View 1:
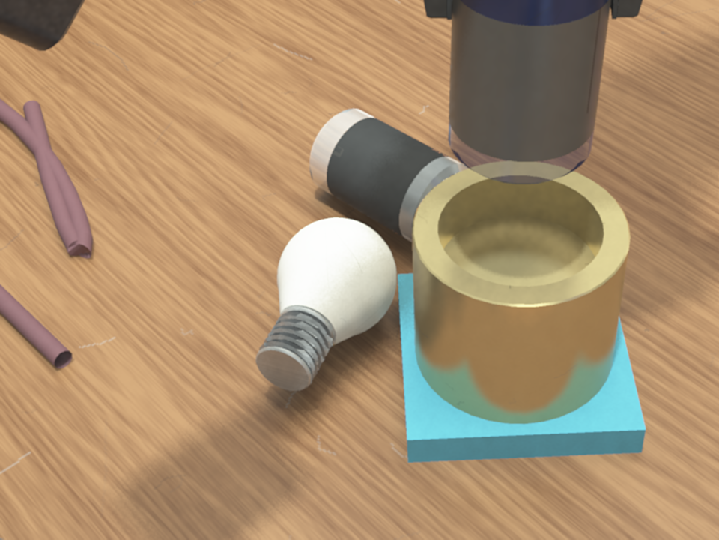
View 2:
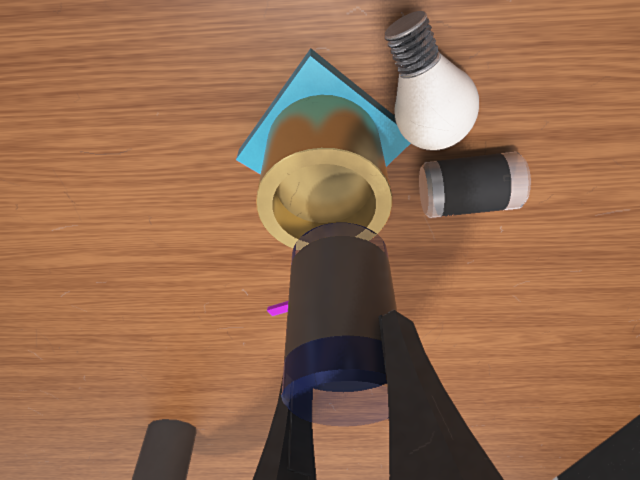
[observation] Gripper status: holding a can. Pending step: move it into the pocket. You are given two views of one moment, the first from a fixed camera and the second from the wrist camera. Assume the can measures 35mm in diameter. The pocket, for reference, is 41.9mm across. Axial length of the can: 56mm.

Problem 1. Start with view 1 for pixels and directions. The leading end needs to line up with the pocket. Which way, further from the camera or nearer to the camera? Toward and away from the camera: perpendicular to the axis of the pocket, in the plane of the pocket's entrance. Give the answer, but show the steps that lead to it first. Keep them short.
View 1: leading end at (519, 144), pocket at (520, 228)
View 2: leading end at (339, 253), pocket at (324, 208)
Let g be the gap along the axis, d the offset away from view 1's camera, and s the offset to the right in view 1
s ≈ -1.4 mm
In view 1 it looks 20.4 mm out along the axis: 0.74 g + 0.67 d = 20.4
In view 2 it looks 5.4 mm across the axis (right is positive): 0.68 d - 0.73 s = 5.4
Solving: g = 21.7 mm, d = 6.4 mm
Final answer: Nearer

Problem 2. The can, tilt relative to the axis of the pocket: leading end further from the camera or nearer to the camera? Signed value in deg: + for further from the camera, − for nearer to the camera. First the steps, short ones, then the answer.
Leading end at (519, 144)
30 mm back along its center line: (527, 39)
If it were straight, that would be at (524, 41)
The difference has a component of 1.2 px further from the camera
At about 2.46 px/mm, that's 1.2 / 2.46 = 0.5 mm
Its rear end leans asin(0.5 / 30) = 1° that way, so its leading end points nearer to the camera
Final answer: -1

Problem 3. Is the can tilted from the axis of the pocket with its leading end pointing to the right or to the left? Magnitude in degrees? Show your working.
Leading end at (519, 144)
30 mm back along its center line: (527, 39)
If it were straight, that would be at (524, 41)
The difference has a component of 2.6 px to the right
At about 4.41 px/mm, that's 2.6 / 4.41 = 0.6 mm
Its rear end leans asin(0.6 / 30) = 1° that way, so its leading end points to the left
Final answer: Left, 1°

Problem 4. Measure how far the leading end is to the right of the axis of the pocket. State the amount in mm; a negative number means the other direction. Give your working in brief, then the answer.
Leading end at (519, 144), pocket at (520, 228)
Gap along the axis ≈ 21.7 mm
Pushed straight in, it lands at (515, 210)
Its miss has a component of 5.4 px to the left
Scale that way ≈ 3.94 px/mm
Offset = 5.4 / 3.94 = 1.4 mm
Final answer: -1.4
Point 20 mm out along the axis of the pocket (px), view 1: (523, 166)
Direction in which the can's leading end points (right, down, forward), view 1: [0.03, 0.73, 0.68]
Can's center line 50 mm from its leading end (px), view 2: (344, 384)
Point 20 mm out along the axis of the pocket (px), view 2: (324, 242)
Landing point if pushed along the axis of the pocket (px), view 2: (337, 215)
